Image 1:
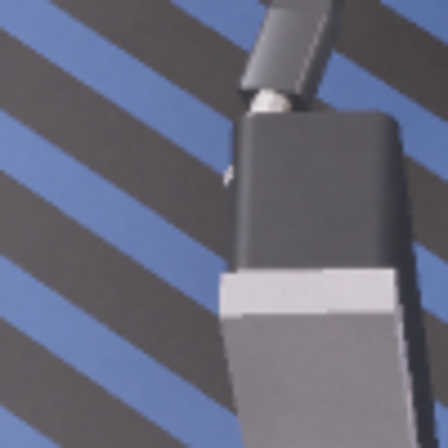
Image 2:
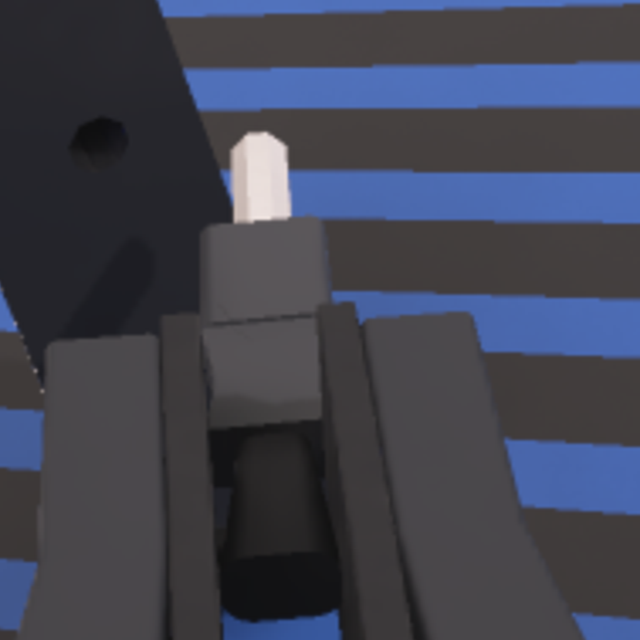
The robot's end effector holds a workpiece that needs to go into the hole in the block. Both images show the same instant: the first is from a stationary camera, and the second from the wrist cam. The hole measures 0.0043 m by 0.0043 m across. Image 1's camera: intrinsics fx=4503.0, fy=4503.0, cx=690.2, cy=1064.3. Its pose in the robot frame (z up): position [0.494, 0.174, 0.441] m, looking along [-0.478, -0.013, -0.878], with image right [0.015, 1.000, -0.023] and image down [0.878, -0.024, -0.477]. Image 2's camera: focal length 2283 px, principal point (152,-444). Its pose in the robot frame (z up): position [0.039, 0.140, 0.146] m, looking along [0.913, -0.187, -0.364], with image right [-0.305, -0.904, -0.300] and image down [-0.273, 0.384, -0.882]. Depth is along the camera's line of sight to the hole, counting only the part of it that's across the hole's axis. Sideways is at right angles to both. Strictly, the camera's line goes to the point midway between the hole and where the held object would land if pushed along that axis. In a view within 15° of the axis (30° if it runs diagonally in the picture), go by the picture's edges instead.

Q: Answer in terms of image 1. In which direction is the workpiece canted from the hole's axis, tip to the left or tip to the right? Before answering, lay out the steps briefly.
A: Tip at (239,190)
20 mm back along its center line: (295,42)
If it were straight, that would be at (245,51)
The difference has a component of 49.9 px to the right
At about 8.92 px/mm, that's 49.9 / 8.92 = 5.6 mm
Its rear end leans asin(5.6 / 20) = 16° that way, so its tip points to the left
=> left
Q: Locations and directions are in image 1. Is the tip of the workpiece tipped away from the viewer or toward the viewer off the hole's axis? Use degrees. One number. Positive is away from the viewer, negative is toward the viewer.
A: 10
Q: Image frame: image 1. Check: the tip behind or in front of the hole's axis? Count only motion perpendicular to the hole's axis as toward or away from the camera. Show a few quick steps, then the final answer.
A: Image 1: tip at (239,190), hole at (321,252)
Image 2: tip at (259,154), hole at (98,144)
Let g be the gap along the axis, d the offset away from image 1's camera, and s the offset to the right in image 1
s ≈ -9.3 mm
In image 1 it looks 6.3 mm out along the axis: 0.78 g - 0.63 d - 0.01 s = 6.3
In image 2 it looks 6.1 mm out along the axis: 0.57 g + 0.82 d + 0.01 s = 6.1
Solving: g = 9.0 mm, d = 1.3 mm
=> behind
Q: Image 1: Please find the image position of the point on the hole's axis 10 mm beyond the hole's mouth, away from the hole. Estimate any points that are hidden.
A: (323,181)
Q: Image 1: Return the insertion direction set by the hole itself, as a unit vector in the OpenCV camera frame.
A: [0.02, 0.88, -0.48]
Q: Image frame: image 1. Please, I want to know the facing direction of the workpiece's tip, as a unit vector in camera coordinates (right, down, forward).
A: [-0.28, 0.90, -0.34]
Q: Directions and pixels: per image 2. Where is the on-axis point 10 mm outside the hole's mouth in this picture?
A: (140,219)
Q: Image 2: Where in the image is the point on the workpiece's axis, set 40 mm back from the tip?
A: (280,547)
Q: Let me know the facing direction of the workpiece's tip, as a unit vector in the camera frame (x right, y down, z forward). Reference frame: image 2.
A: [0.02, -0.26, 0.97]
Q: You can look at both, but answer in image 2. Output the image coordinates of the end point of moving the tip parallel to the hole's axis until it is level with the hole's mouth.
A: (216,90)
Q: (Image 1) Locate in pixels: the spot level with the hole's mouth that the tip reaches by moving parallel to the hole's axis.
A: (236,255)
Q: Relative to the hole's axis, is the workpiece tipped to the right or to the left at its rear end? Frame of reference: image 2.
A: left
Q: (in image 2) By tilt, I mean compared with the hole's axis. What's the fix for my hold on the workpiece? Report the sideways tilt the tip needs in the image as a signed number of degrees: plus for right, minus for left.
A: -16°
